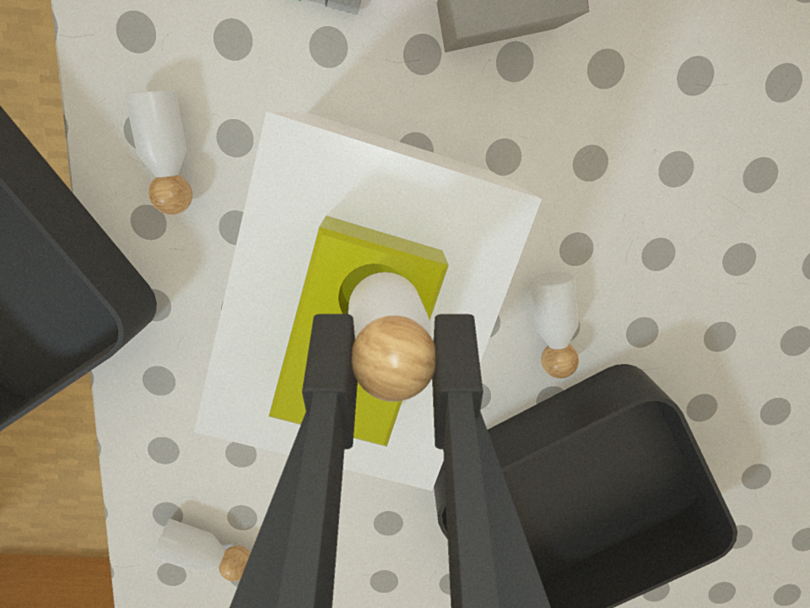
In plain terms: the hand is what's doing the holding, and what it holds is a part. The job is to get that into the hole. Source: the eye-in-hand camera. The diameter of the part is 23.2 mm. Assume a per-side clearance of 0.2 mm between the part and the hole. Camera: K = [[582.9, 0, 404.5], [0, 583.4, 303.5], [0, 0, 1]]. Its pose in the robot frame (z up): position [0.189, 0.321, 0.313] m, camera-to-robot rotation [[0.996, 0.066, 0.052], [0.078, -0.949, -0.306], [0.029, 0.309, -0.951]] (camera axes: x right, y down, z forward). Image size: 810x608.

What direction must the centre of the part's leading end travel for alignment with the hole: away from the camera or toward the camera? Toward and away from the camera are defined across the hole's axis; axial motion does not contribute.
Toward
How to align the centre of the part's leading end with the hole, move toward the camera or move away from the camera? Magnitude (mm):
Toward, 1.4 mm
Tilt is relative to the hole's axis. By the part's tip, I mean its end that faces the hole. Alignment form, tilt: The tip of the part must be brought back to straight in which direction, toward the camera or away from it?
The tip must be brought back 3.7° toward the camera.
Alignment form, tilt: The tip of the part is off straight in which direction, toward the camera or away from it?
The tip is off straight by 3.7° away from the camera.
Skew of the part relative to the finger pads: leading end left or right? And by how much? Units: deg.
Left, 4.5°
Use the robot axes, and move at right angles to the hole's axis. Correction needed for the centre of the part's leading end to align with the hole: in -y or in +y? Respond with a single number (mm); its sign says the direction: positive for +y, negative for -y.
1.3
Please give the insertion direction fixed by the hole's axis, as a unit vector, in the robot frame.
[0.00, 0.00, -1.00]
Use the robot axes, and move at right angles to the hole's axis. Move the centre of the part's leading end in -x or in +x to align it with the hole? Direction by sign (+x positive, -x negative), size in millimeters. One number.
-3.5
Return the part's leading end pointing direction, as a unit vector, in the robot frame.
[-0.04, -0.07, -1.00]
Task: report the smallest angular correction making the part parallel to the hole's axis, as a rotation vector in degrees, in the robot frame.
[4, -3, 0]
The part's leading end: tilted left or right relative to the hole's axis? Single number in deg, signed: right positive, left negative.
-2.6
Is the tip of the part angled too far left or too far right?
Too far left
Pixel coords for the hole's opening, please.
(374, 298)
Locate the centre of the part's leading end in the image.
(384, 307)
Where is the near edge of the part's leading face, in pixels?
(386, 273)
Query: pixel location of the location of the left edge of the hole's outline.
(338, 297)
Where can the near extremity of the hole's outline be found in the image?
(375, 263)
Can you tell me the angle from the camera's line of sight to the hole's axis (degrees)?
17.5°
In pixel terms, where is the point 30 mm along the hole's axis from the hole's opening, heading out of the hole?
(372, 330)
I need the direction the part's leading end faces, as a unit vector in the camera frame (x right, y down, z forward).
[-0.08, -0.25, 0.97]
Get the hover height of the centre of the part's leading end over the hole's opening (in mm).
4.4 mm
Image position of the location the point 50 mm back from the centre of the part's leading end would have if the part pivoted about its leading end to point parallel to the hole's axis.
(384, 372)
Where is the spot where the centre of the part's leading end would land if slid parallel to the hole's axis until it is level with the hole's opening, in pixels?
(384, 303)
